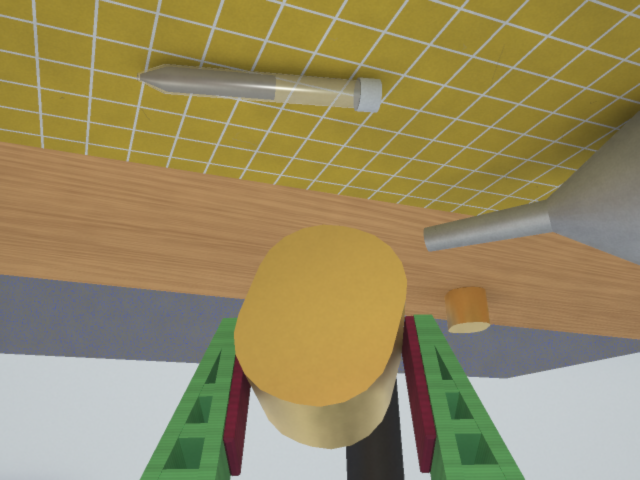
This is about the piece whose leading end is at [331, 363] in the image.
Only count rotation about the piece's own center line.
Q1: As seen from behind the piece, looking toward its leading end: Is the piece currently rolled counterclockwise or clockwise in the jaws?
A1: clockwise

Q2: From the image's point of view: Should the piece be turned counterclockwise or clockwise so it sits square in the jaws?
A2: counterclockwise

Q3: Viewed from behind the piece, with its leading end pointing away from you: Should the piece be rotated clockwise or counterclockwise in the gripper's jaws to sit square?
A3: counterclockwise

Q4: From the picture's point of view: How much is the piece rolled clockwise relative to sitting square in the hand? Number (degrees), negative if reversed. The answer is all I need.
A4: +18
